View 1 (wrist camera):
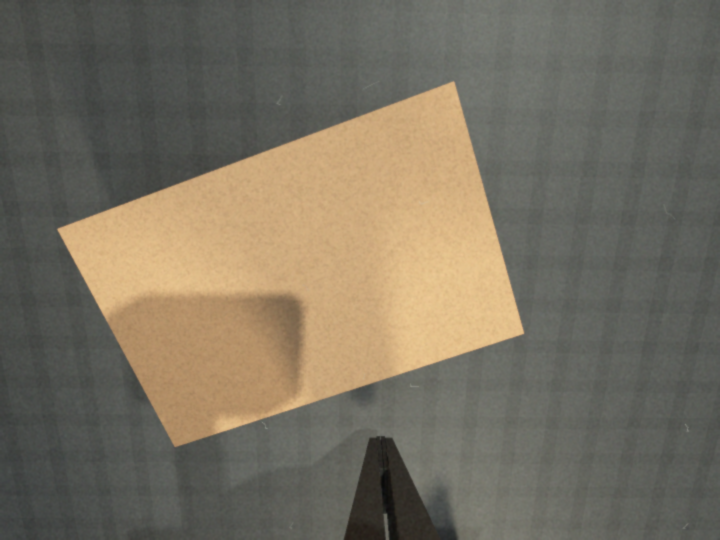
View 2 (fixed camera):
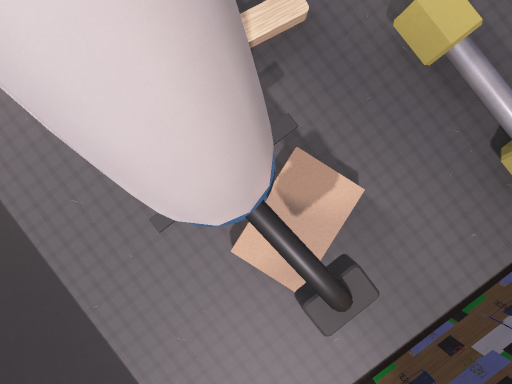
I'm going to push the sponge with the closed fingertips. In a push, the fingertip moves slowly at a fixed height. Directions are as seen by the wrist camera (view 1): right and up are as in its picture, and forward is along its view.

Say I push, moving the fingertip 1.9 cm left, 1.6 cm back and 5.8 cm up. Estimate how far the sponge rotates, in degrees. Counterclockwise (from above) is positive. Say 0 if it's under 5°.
0

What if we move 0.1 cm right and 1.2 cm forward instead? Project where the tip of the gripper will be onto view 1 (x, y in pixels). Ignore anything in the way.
(380, 442)
